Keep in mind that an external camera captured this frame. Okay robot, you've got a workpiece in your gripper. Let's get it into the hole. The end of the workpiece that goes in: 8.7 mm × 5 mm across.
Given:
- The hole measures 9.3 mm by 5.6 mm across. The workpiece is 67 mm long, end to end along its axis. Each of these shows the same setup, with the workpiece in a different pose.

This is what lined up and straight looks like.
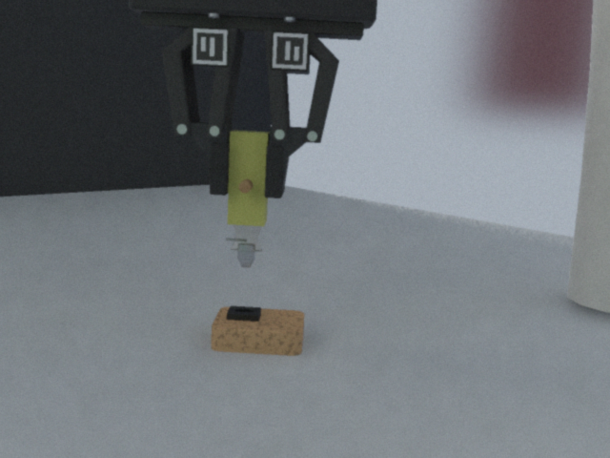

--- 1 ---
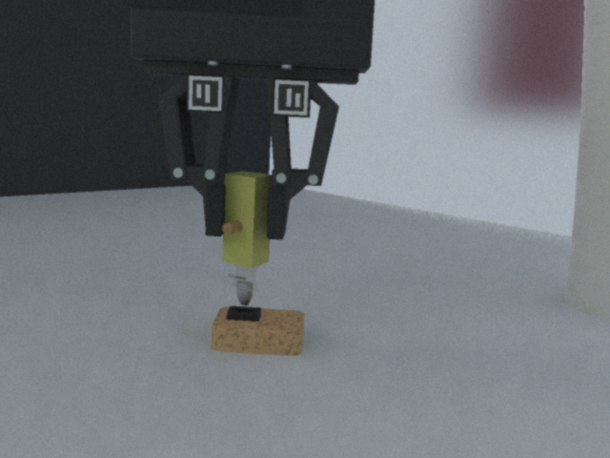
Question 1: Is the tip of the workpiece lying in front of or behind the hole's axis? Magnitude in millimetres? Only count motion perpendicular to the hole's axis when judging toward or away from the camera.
3.8 mm behind
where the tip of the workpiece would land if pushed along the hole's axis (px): [244, 307]
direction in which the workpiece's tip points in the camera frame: [-0.06, 0.98, 0.21]

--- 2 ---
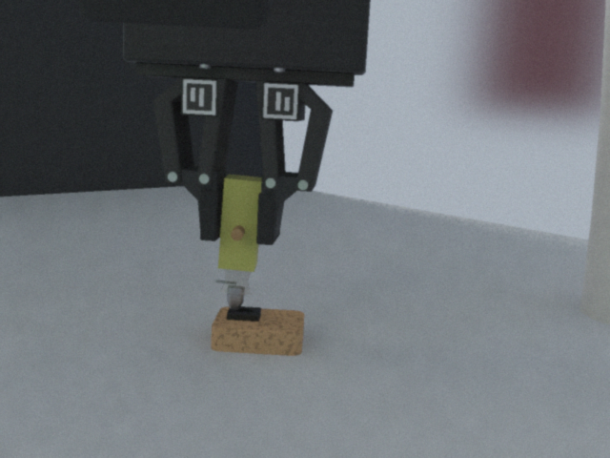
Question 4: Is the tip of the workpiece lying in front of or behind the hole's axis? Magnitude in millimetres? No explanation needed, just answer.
0.6 mm behind
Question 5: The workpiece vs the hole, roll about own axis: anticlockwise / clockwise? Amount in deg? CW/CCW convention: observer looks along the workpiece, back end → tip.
0.5° anticlockwise
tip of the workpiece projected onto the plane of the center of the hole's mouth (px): [234, 309]
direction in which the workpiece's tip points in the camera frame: [-0.10, 0.97, 0.21]

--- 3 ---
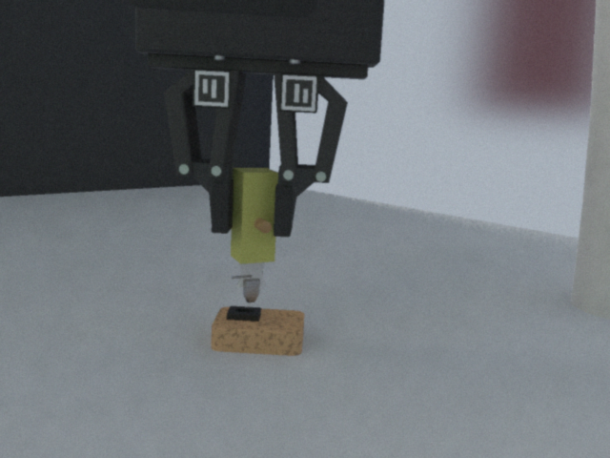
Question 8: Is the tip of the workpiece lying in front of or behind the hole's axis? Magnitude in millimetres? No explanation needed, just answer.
0.6 mm behind
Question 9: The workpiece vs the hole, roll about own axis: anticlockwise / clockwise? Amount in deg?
26.2° anticlockwise
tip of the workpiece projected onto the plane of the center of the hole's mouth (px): [250, 309]
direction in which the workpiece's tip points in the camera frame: [-0.05, 0.98, 0.22]

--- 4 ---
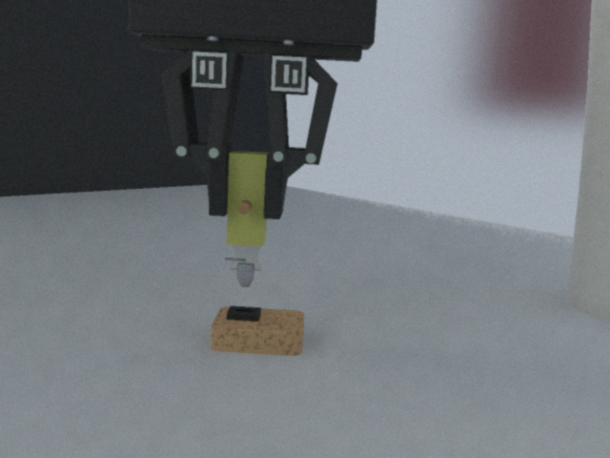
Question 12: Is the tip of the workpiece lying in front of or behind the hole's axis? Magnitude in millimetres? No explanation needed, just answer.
0.1 mm behind
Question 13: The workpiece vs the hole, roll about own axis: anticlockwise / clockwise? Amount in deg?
0.0°
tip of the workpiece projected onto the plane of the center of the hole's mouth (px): [244, 310]
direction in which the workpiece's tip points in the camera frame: [-0.05, 0.98, 0.19]

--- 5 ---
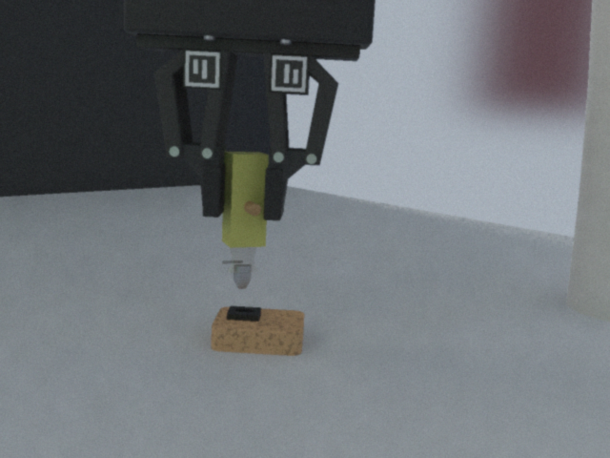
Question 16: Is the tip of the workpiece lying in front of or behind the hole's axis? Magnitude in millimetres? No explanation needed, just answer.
3.2 mm in front
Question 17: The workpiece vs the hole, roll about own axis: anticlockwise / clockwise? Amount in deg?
23.4° anticlockwise
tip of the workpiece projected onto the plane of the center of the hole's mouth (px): [241, 312]
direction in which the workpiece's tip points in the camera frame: [-0.05, 0.98, 0.19]

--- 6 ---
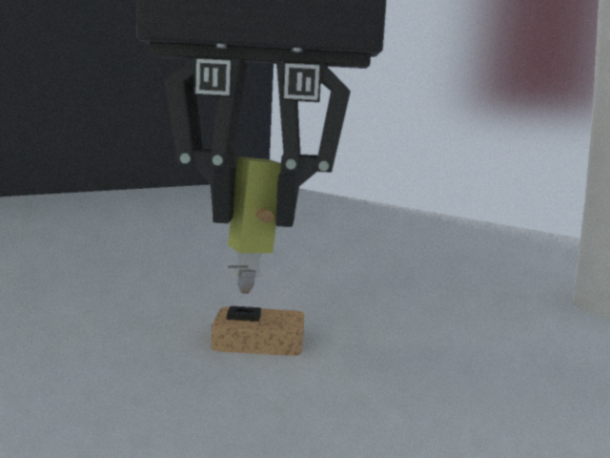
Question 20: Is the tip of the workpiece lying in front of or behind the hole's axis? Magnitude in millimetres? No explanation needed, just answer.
1.5 mm in front
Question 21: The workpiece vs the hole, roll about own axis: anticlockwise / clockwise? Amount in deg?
28.8° anticlockwise
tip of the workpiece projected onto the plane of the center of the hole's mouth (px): [244, 311]
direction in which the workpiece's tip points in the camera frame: [-0.13, 0.98, 0.18]

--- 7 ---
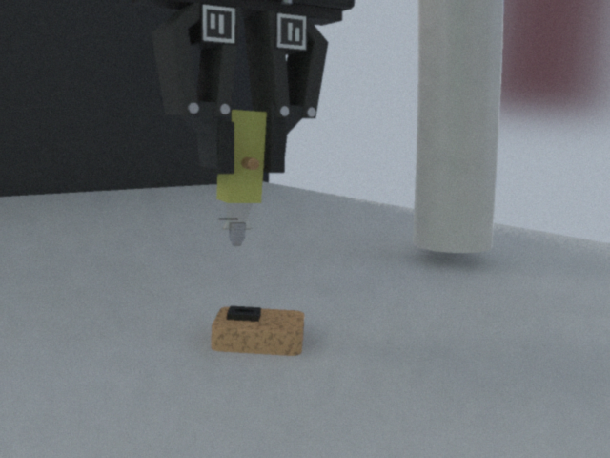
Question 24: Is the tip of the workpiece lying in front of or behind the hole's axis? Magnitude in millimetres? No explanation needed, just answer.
4.6 mm behind
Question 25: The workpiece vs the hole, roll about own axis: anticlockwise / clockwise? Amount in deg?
28.6° anticlockwise
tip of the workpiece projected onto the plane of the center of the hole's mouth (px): [234, 307]
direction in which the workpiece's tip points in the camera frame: [-0.06, 0.99, 0.14]
